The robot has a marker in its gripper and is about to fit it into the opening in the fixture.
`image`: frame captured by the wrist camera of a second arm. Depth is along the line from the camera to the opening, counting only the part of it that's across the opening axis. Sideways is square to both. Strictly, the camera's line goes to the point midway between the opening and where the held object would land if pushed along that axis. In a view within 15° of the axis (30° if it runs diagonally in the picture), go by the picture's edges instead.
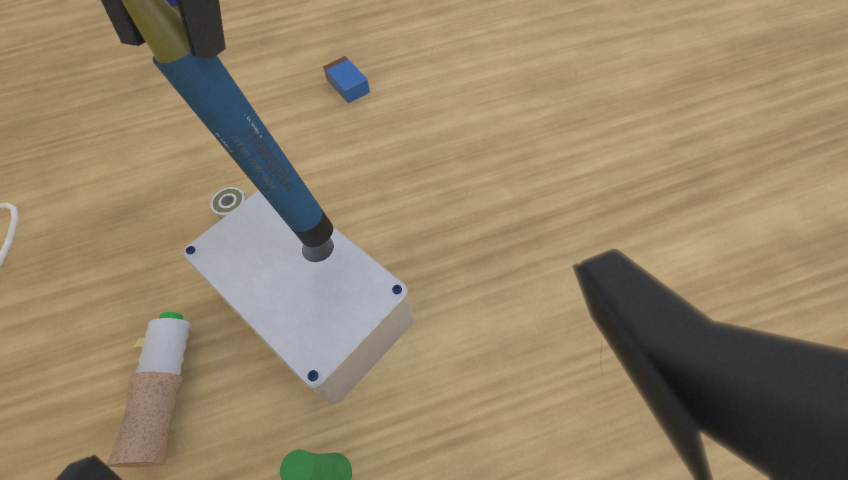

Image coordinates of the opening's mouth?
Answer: (317, 247)

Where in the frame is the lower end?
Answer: (317, 233)

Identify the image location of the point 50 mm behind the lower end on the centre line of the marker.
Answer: (267, 167)

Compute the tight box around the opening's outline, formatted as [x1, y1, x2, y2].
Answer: [301, 234, 333, 262]

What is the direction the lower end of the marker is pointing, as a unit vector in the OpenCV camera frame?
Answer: [0.23, 0.56, 0.80]

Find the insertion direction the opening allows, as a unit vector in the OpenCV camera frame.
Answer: [0.06, 0.51, 0.86]

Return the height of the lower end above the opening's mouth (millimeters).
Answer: 22 mm

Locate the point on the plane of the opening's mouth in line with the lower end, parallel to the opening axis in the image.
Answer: (328, 254)

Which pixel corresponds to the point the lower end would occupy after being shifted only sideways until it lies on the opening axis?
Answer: (306, 226)

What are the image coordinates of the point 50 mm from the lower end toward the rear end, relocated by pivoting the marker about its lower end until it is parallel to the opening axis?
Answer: (285, 171)

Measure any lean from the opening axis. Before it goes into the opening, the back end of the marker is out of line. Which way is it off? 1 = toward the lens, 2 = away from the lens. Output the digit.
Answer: 2

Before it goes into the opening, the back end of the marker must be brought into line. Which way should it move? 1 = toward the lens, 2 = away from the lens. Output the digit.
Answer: 1

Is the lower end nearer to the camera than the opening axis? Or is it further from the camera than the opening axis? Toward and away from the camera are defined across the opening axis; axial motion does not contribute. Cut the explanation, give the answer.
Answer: Nearer

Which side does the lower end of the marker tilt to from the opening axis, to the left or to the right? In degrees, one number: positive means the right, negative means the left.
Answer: 6

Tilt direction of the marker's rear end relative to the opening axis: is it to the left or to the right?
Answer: Left
